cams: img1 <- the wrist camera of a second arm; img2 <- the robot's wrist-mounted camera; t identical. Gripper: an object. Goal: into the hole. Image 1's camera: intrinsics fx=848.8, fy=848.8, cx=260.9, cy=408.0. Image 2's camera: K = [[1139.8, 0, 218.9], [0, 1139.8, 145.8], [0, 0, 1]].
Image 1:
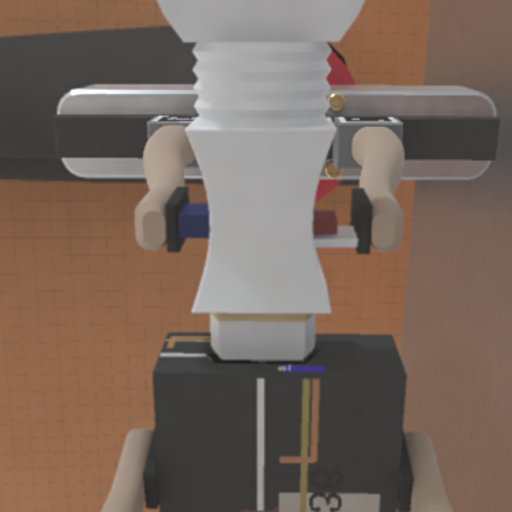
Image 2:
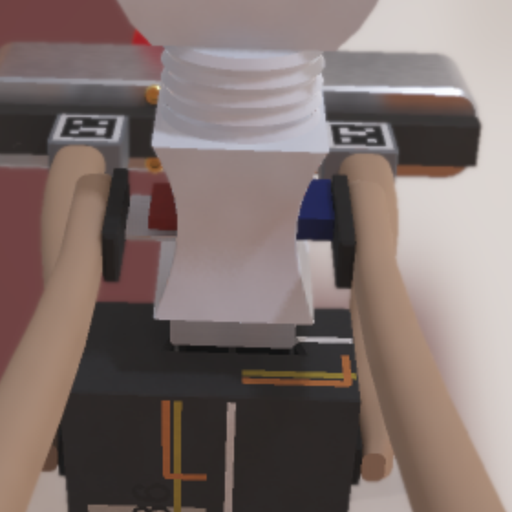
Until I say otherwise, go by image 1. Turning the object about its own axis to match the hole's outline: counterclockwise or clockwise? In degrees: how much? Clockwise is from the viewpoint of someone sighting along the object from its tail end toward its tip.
0°
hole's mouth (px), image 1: x=260, y=356
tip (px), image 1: x=262, y=354
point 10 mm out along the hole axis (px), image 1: x=260, y=298
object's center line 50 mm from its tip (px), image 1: x=261, y=25
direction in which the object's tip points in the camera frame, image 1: [0.00, 0.91, 0.41]
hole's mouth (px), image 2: x=234, y=336
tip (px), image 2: x=232, y=335
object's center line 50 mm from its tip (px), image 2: x=244, y=16
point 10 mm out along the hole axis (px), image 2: x=236, y=281
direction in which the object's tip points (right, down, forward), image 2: [-0.02, 0.85, 0.52]
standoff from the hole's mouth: 0.2 mm
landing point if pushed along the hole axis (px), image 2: x=232, y=336
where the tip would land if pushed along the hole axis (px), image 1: x=262, y=356
